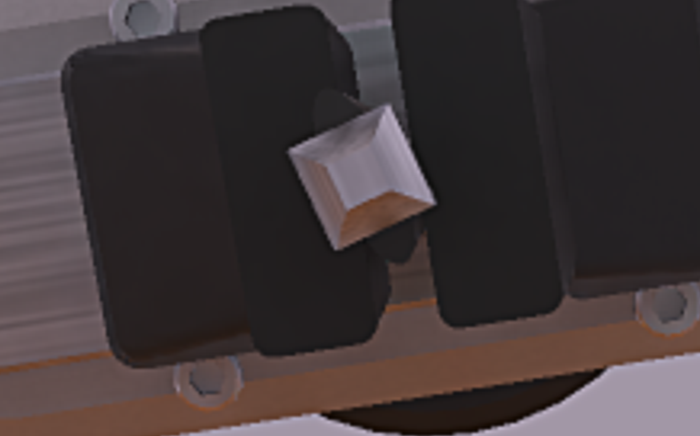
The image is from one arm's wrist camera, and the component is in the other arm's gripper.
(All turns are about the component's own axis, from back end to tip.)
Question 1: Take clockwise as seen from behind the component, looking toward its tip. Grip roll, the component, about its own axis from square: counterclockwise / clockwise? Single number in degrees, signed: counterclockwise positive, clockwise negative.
-16
